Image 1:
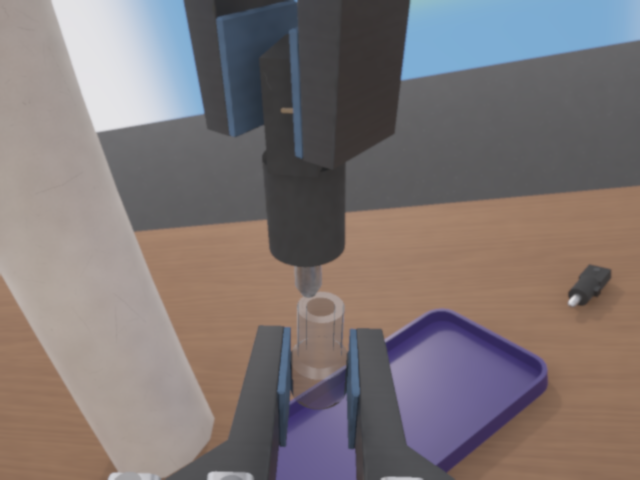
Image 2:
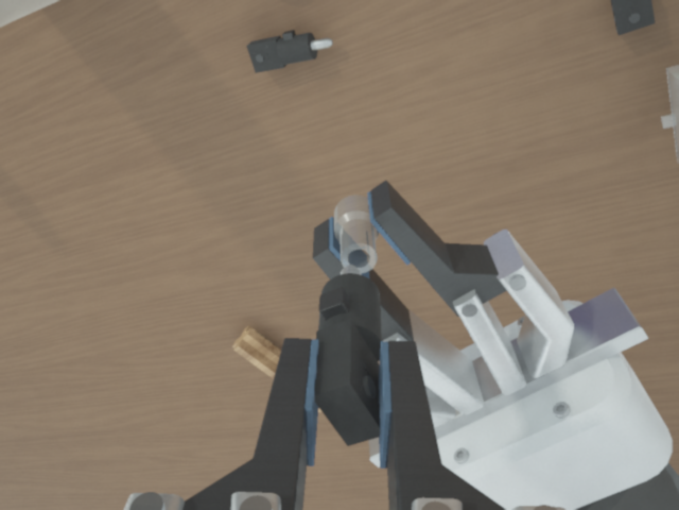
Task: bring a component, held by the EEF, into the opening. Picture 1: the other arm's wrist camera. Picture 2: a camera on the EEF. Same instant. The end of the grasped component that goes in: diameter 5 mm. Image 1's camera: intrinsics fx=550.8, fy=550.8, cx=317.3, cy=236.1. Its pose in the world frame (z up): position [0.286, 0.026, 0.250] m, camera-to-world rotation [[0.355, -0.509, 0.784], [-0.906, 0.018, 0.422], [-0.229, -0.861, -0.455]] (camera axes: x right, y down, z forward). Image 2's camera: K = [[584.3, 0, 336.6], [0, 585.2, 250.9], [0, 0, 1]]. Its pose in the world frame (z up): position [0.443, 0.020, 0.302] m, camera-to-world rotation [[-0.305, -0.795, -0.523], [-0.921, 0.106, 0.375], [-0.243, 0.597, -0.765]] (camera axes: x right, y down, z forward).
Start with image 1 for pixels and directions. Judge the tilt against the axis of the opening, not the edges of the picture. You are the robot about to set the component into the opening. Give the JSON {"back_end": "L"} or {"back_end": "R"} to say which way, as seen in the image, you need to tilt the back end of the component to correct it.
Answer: {"back_end": "R"}

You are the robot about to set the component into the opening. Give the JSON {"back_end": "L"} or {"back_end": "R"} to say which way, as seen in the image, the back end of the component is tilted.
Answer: {"back_end": "L"}
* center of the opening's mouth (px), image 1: (320, 306)
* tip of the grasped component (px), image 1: (308, 293)
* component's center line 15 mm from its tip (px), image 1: (306, 226)
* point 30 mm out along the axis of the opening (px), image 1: (324, 165)
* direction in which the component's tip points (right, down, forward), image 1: [0.02, 0.84, 0.54]
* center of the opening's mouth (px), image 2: (358, 258)
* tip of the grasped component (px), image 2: (350, 269)
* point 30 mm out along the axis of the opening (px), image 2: (364, 339)
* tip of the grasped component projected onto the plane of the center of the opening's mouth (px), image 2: (350, 262)
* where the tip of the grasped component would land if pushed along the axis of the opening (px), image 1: (308, 305)

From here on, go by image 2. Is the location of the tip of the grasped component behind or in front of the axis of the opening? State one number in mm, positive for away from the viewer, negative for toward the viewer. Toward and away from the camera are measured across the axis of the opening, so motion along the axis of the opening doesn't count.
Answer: 1

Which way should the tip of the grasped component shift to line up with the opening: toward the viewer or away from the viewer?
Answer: toward
